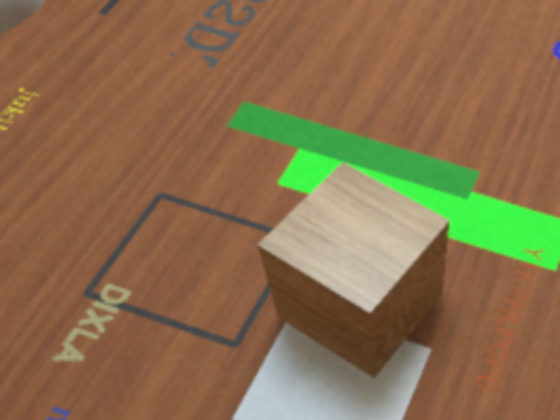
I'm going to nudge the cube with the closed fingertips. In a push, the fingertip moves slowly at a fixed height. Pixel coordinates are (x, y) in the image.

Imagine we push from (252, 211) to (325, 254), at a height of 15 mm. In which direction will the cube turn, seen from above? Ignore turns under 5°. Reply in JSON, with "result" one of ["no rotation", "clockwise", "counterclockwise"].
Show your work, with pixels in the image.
In the image, it goes mostly right.
The center of mass is at (358, 271).
The push's line passes through the center of mass.
Pushing right, through the center of mass, slides it with almost no turn.
Answer: {"result": "no rotation"}
